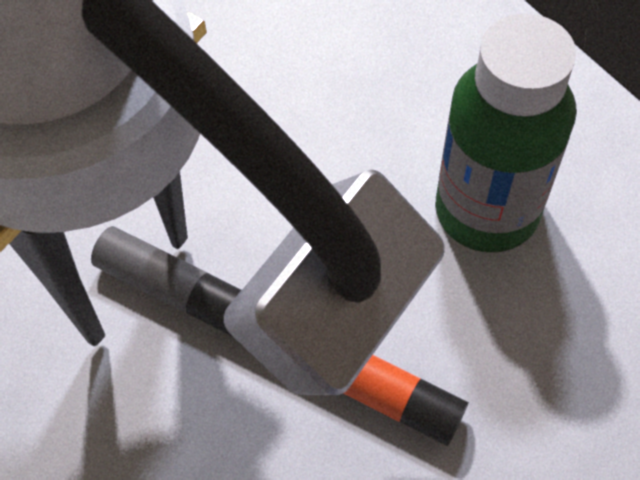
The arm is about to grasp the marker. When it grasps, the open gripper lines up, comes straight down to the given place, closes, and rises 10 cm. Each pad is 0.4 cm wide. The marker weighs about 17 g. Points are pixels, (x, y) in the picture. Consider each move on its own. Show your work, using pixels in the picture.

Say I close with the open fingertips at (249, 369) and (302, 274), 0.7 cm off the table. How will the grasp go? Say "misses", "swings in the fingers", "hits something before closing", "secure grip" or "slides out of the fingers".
Way in: clear.
The fingers overlap it by 0.9 cm from their tips.
Width at the pads: 1.5 cm
Once gripped, the pads press on it head-on.
Weight: about 17 g
Center of mass: (271, 330), 0.0 cm horizontally from the middle of where it's gripped
The pads can hold that.
Answer: secure grip

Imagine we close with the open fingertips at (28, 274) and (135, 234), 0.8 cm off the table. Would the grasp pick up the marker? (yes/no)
Way in: clear.
The fingers overlap it by 0.8 cm from their tips.
They only catch its edge, so the first finger pushes it aside.
Answer: no

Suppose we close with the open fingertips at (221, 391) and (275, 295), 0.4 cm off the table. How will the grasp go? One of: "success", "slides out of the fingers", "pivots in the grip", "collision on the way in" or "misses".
Way in: clear.
The fingers overlap it by 1.2 cm from their tips.
Width at the pads: 1.5 cm
Once gripped, the pads press on it head-on.
Weight: about 17 g
Center of mass: (271, 330), 0.6 cm horizontally from the middle of where it's gripped
The pads can hold that.
Answer: success
